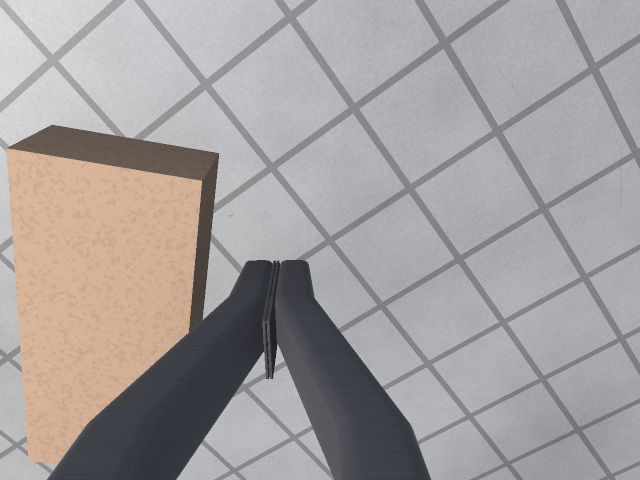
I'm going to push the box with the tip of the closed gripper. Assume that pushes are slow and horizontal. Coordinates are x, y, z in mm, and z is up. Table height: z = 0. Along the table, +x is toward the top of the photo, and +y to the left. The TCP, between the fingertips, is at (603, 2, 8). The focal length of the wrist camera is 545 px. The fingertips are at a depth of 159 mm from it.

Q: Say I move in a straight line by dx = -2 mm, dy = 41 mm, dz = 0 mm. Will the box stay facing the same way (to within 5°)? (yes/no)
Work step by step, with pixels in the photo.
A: The push goes from (277, 286) to (138, 292).
In the photo, it goes mostly left.
The center of mass is at (118, 315). Projected to the push's height, it's at (122, 308).
The push's line passes above the center of mass.
Pushing left, above the center of mass, turns it counterclockwise.
Answer: no
